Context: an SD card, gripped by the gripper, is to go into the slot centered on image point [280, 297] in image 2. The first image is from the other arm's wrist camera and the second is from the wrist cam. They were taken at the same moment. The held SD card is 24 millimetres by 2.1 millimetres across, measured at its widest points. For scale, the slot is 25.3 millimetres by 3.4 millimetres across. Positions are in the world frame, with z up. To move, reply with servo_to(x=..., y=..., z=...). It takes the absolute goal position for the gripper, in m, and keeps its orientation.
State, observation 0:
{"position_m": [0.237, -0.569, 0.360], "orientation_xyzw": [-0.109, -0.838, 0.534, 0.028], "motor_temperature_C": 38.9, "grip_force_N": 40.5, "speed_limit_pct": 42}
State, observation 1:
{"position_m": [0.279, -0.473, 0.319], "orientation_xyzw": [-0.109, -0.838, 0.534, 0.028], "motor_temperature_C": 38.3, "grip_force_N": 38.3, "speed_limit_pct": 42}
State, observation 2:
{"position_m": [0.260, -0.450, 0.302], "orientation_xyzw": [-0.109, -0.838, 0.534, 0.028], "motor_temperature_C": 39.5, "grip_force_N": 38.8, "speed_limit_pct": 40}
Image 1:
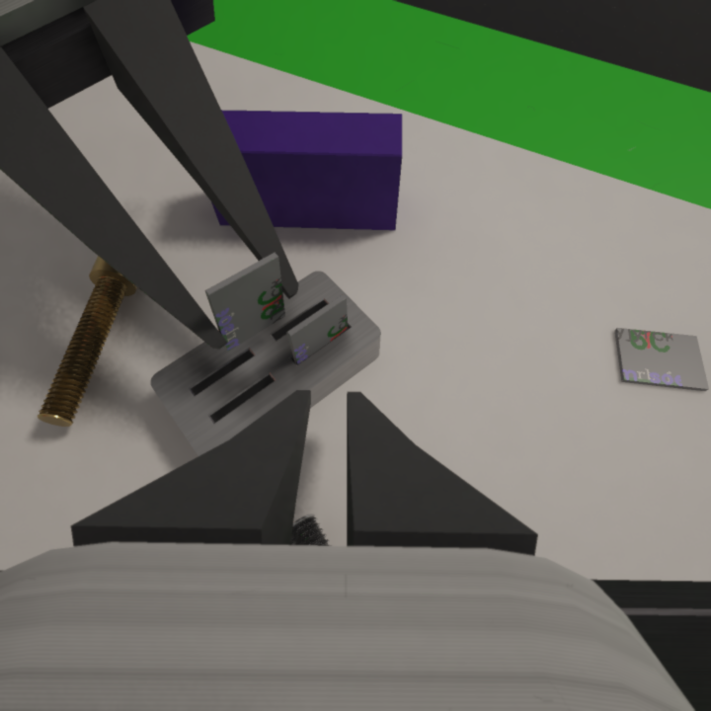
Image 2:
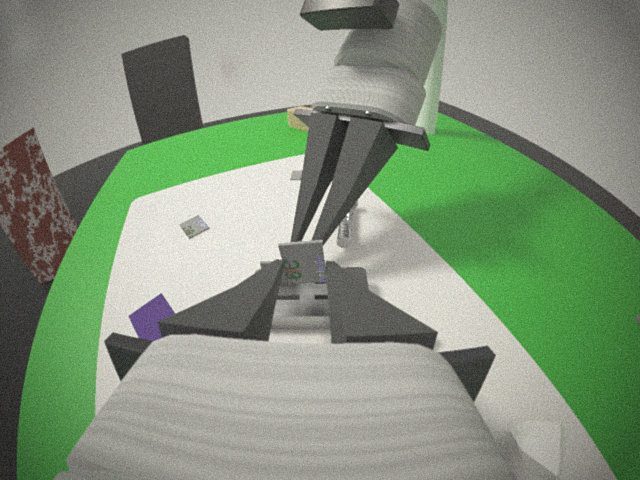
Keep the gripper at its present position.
servo_to(x=0.260, y=-0.450, z=0.302)

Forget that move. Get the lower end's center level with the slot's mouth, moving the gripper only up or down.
servo_to(x=0.260, y=-0.450, z=0.289)

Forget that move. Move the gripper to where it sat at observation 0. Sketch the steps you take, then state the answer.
Now at [0.260, -0.450, 0.302]
Move by [-0.023, -0.119, 0.058]
x: 0.260 - 0.023 = 0.237
y: -0.450 - 0.119 = -0.569
z: 0.302 + 0.058 = 0.360
Final answer: servo_to(x=0.237, y=-0.569, z=0.360)
